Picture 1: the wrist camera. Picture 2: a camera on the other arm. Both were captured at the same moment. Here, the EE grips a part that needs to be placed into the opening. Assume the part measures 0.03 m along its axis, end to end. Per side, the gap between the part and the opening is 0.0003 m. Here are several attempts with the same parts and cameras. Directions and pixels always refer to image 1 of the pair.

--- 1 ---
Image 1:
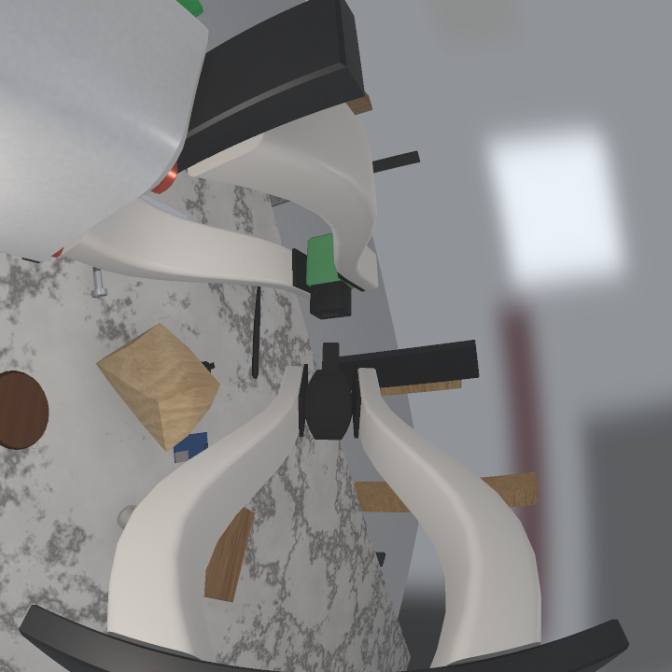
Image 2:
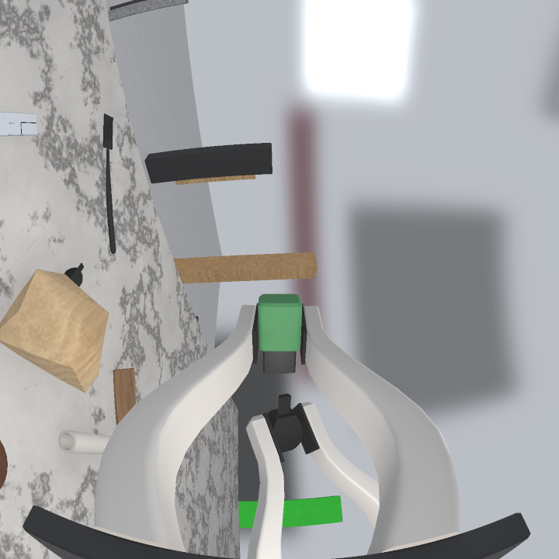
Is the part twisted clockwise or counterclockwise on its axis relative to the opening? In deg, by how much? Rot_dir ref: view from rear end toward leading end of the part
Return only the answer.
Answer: clockwise, 19 degrees
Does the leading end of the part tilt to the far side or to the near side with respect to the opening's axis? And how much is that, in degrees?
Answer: near side, 1 degree
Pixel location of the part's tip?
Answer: (331, 343)

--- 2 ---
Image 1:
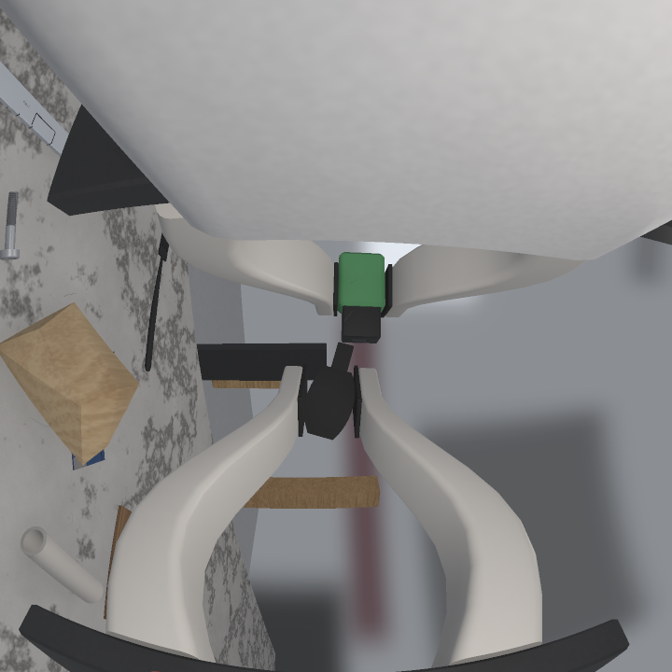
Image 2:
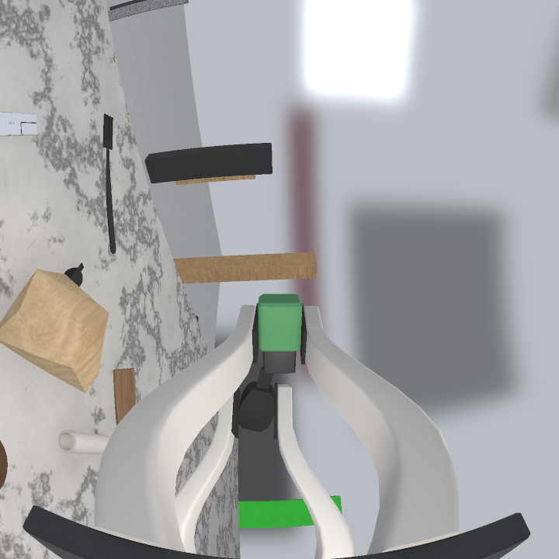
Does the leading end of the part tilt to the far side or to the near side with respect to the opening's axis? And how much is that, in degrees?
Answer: far side, 4 degrees
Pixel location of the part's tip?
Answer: (346, 344)

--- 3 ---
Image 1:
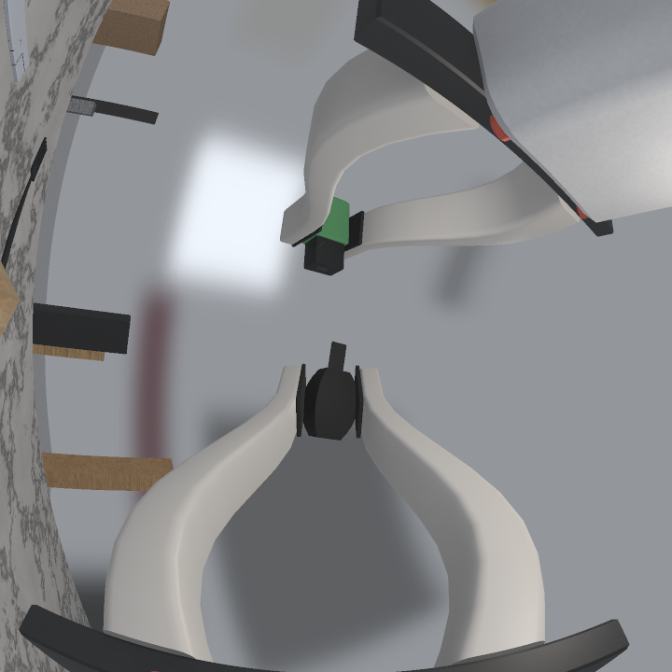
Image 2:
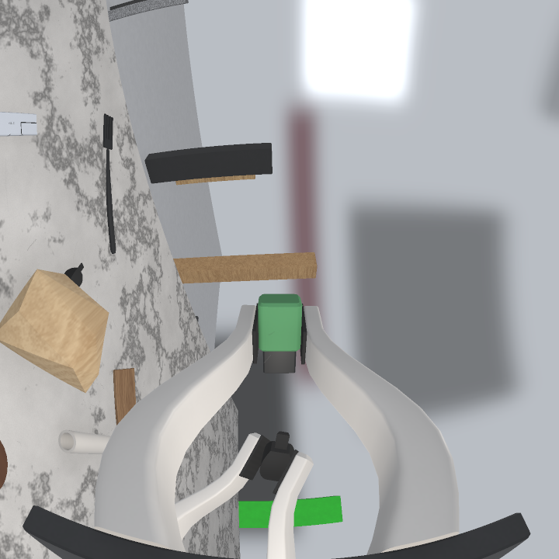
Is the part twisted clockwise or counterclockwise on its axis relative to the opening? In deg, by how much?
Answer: counterclockwise, 7 degrees
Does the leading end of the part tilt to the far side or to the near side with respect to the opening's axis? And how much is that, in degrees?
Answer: far side, 3 degrees
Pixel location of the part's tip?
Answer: (338, 343)

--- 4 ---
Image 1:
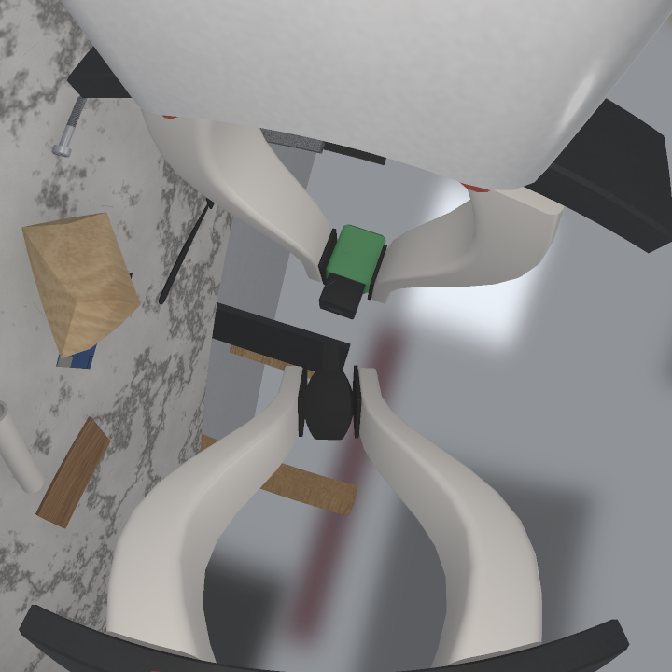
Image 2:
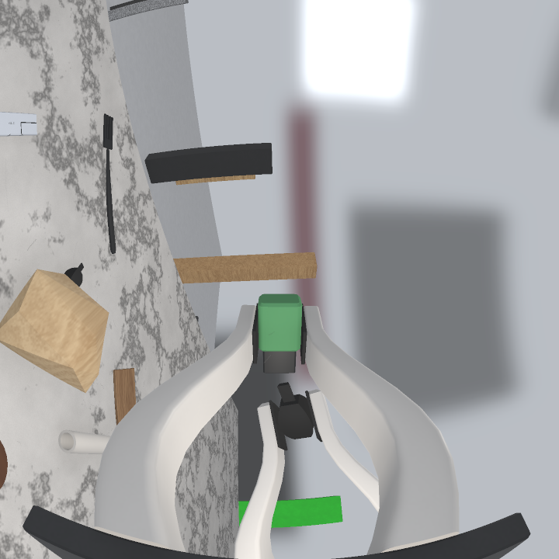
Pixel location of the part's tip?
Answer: (331, 343)
